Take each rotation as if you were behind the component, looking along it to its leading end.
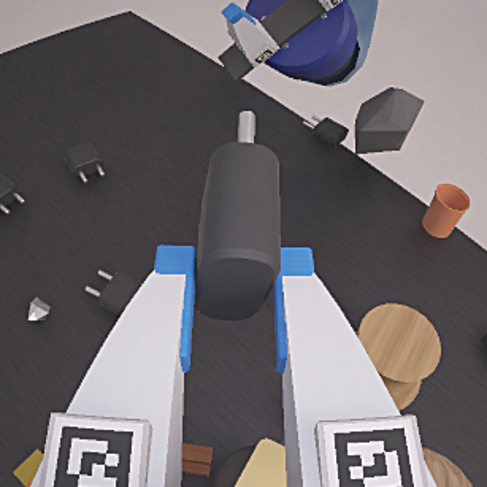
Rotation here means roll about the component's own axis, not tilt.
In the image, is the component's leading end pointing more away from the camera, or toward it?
Away
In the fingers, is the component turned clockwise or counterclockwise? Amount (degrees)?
Clockwise, 9°
